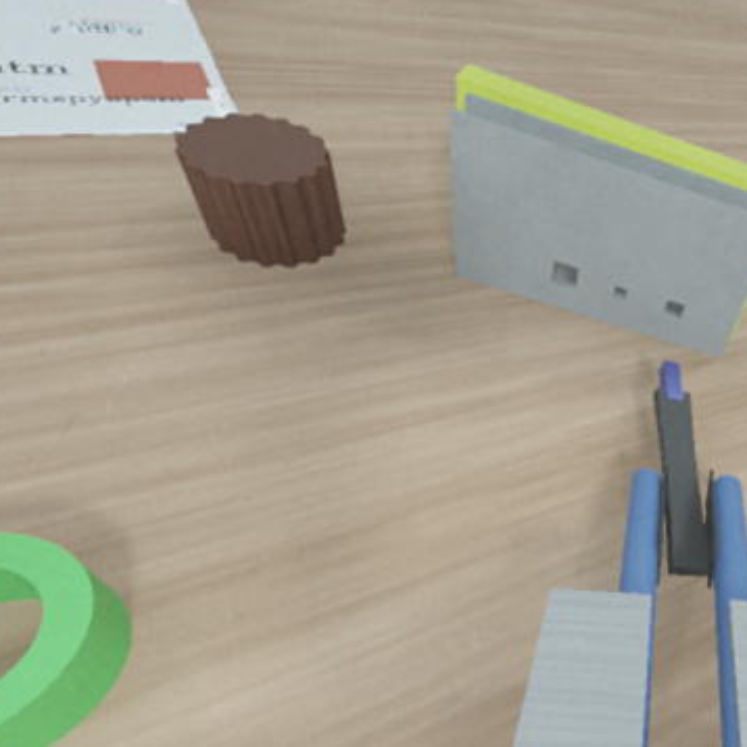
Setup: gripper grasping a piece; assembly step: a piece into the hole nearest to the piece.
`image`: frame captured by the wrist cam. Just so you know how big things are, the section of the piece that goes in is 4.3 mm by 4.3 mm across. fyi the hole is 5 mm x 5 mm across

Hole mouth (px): (673, 309)
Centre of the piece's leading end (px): (668, 366)
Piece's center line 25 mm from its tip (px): (676, 444)

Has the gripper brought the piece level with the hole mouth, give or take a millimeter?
No
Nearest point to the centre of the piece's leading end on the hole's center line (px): (662, 356)
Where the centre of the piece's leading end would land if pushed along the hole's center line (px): (679, 319)

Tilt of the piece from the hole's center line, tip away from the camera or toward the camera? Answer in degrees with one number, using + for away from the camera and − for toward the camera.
-4

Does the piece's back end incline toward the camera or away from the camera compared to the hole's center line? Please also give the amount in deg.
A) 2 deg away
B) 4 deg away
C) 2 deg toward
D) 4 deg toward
B

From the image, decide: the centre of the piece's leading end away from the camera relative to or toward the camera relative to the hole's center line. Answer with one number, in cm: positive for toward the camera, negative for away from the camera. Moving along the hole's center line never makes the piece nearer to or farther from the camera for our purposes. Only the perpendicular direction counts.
-0.28

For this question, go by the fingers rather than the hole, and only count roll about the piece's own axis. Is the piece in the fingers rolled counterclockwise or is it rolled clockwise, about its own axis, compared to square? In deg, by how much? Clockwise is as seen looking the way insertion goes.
Can't tell exactly from this view: probably between 27 deg clockwise and 12 deg counterclockwise. I'd look again from closer, or from another side.

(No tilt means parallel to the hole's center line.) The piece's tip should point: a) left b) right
b

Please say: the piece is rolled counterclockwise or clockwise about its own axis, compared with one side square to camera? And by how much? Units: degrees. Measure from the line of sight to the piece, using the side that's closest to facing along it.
Can't tell exactly from this view: somewhere between 47 deg clockwise and 9 deg clockwise. I'd look again from closer, or from another side.

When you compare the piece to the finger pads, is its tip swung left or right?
Left

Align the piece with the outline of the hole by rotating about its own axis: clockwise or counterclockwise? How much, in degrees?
Hard to tell from this view: somewhere between 23 deg clockwise and 16 deg counterclockwise. A closer look or another angle would help.
